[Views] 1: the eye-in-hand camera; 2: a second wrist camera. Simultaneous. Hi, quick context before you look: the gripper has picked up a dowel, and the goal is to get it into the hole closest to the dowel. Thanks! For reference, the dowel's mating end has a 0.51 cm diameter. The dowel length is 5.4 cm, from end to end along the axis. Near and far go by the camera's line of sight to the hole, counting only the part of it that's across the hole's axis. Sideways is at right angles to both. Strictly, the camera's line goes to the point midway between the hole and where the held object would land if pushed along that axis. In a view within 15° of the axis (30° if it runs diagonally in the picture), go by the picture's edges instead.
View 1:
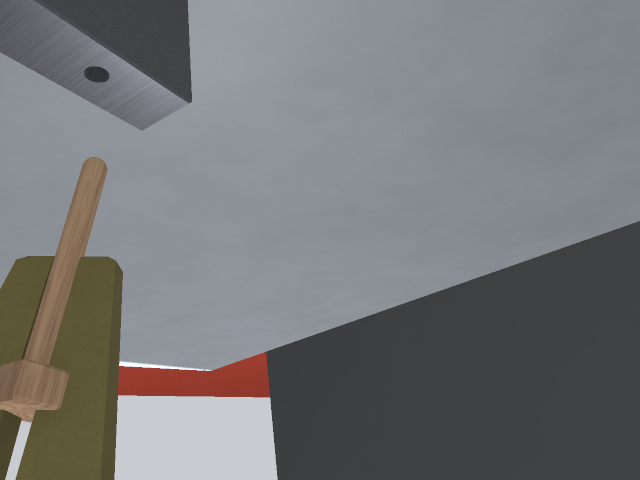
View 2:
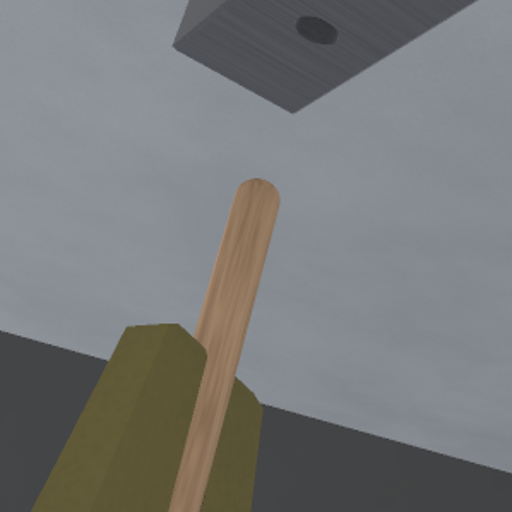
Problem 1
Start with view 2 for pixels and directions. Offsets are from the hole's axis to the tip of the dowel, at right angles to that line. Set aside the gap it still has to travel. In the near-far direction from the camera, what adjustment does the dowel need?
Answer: Move it nearer the camera.

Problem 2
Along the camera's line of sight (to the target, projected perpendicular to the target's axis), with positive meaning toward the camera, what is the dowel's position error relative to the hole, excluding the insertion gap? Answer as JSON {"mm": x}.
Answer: {"mm": -1}

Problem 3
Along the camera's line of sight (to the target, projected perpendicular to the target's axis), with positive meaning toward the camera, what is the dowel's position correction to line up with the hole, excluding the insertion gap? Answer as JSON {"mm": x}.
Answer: {"mm": 1}

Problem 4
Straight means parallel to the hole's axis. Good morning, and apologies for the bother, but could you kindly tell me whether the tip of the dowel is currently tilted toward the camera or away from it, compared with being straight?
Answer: Away

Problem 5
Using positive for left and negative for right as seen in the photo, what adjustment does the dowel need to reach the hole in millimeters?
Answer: -1 mm

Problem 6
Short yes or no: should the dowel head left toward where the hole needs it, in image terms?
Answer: No
